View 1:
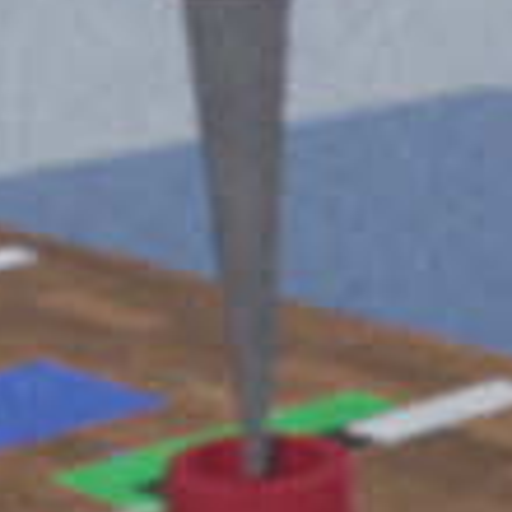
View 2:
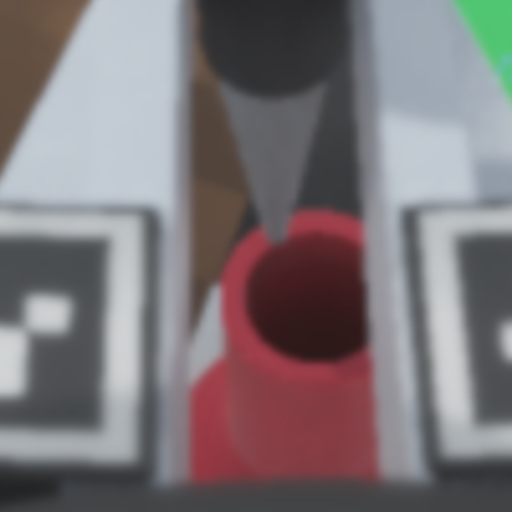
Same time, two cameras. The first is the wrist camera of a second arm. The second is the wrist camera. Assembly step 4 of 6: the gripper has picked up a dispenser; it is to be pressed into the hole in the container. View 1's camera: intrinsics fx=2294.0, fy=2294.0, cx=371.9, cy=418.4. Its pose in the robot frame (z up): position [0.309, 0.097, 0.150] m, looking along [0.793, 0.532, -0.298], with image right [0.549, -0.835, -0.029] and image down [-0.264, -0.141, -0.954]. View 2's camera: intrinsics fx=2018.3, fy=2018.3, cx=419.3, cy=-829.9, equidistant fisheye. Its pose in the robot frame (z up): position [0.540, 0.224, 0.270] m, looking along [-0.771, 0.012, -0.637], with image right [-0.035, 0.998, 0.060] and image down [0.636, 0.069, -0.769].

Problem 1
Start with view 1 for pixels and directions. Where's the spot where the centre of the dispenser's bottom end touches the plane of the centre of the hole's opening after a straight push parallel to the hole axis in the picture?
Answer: (255,482)

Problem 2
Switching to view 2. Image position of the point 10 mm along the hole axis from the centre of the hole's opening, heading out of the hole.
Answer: (318,263)

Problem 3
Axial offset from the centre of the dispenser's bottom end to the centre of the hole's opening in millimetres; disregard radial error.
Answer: 0.9 mm

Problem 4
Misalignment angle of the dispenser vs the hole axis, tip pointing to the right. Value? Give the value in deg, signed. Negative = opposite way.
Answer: 0

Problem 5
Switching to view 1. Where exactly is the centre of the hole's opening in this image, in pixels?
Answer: (255,458)

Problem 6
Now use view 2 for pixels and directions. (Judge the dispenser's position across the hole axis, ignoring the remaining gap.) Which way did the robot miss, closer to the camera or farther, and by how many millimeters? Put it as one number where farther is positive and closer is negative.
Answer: +6.0 mm

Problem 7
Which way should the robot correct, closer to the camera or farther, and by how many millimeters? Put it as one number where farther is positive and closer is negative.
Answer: -6.0 mm

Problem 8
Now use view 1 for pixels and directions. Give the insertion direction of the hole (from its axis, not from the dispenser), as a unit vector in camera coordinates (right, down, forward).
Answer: [0.03, 0.95, 0.30]

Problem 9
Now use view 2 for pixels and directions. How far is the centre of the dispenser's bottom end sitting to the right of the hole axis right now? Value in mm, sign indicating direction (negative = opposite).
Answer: -4.0

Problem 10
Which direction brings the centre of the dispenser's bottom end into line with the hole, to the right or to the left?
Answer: Right

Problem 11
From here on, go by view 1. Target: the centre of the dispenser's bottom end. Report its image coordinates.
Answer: (255,473)

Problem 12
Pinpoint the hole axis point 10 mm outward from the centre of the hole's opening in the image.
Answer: (251,358)

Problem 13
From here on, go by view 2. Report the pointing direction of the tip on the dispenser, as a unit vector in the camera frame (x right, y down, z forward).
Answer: [-0.05, 0.77, 0.64]

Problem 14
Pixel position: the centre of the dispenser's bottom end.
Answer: (275,235)

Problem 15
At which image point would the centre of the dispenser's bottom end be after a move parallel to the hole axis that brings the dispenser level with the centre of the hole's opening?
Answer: (275,238)

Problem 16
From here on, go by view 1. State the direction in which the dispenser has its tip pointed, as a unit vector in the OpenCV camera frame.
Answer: [0.02, 0.95, 0.30]

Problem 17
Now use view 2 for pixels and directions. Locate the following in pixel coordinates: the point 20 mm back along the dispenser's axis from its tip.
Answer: (274,158)

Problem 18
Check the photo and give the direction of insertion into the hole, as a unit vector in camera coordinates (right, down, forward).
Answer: [-0.06, 0.77, 0.64]

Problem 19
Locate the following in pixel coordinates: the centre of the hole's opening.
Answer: (316,297)
